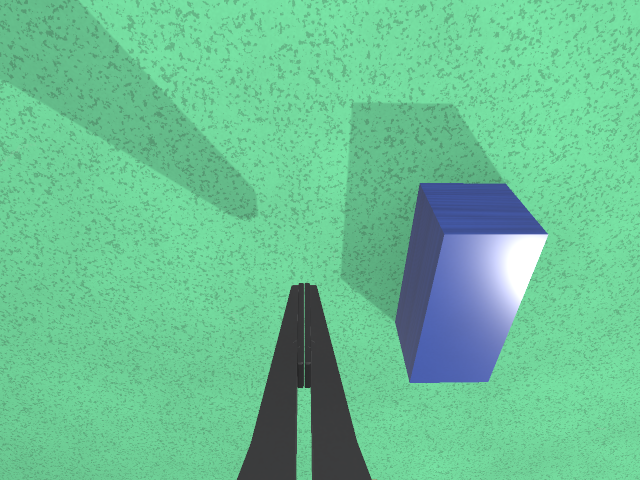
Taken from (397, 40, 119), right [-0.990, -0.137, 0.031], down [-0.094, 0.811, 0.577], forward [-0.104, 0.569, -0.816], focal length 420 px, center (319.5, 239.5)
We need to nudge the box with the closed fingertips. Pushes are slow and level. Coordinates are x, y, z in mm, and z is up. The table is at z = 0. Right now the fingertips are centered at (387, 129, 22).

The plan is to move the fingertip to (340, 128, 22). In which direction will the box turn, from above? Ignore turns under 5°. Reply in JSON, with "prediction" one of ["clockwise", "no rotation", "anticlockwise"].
{"prediction": "no rotation"}
